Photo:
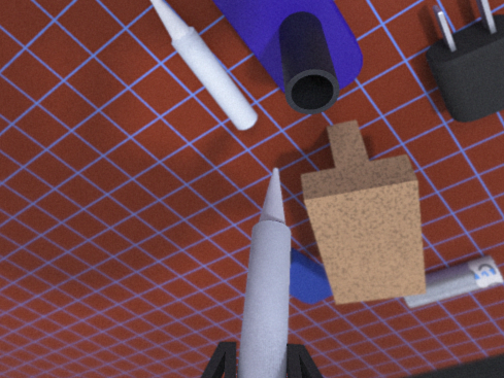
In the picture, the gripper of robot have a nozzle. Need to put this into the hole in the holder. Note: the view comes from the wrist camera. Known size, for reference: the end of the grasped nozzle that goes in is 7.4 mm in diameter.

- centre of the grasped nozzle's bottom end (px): (275, 169)
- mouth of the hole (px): (312, 92)
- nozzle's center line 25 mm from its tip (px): (270, 243)
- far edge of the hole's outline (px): (313, 109)
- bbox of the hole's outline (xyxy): [291, 74, 333, 109]
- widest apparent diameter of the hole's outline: 43 px
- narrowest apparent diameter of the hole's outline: 34 px
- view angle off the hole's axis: 34.2 degrees
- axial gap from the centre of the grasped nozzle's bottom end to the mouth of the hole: 7.4 mm
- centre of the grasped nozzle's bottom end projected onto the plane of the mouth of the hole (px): (274, 153)
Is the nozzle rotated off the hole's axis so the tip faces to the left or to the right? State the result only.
right
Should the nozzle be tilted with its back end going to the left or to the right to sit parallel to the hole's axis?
right
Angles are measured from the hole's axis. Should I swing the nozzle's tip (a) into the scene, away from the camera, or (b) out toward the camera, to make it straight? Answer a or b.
a
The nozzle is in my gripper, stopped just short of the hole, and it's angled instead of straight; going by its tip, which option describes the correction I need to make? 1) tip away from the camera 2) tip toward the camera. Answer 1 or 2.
1
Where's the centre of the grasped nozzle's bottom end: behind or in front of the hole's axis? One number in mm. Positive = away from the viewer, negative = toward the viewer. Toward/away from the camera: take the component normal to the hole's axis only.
20.4
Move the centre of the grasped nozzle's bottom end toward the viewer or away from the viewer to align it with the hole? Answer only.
toward
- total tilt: 7.2 degrees
